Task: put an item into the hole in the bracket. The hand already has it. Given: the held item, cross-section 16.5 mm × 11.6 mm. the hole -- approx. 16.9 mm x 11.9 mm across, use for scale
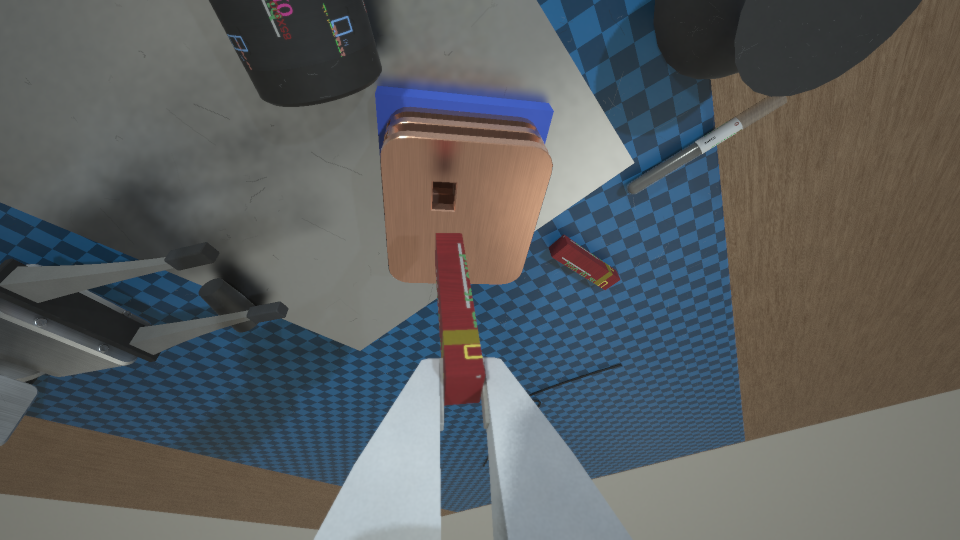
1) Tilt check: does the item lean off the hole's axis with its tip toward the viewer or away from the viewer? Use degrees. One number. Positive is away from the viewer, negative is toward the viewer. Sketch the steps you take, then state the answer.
If it were straight, the item would be seen about 42° from end-on
It's seen about 39° from end-on
Its back end leans 42 - 39 = 3° toward the viewer, so its tip points away from the viewer
So: 3

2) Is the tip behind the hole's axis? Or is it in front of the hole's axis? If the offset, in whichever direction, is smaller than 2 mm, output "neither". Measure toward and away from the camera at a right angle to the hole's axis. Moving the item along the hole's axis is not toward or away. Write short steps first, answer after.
Tip at (448, 247), hole at (443, 197)
Gap along the axis ≈ 37.5 mm
Pushed straight in, it lands at (445, 201)
Its miss has a component of 4.0 px away from the viewer
Scale that way ≈ 1.6 px/mm
Offset = 4.0 / 1.6 = 2.5 mm
So: behind

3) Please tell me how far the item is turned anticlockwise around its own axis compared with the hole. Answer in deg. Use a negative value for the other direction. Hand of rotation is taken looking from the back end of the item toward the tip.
1

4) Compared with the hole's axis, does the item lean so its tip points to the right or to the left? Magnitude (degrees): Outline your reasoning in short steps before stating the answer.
Tip at (448, 247)
50 mm back along its center line: (457, 336)
If it were straight, that would be at (452, 340)
The difference has a component of 5.6 px to the right
At about 2.83 px/mm, that's 5.6 / 2.83 = 2.0 mm
Its back end leans asin(2.0 / 50) = 2° that way, so its tip points to the left
So: left, 2°

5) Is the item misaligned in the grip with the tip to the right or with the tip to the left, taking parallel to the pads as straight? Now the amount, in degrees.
left, 3°

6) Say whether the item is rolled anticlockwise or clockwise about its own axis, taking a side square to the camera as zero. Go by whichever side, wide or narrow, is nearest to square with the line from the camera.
clockwise
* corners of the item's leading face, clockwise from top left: (435, 233), (462, 233), (459, 261), (434, 261)
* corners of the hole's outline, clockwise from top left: (433, 182), (456, 183), (453, 210), (431, 209)
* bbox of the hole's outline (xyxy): [431, 182, 456, 210]
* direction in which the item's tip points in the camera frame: [-0.14, -0.67, 0.73]
